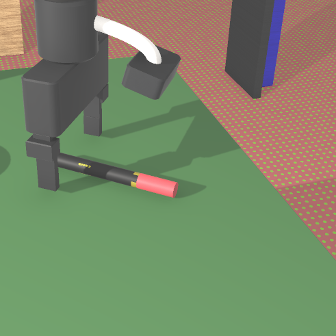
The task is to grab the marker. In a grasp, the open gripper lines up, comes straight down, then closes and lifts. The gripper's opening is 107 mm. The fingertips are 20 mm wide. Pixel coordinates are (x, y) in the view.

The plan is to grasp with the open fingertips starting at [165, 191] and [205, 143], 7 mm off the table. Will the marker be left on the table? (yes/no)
yes
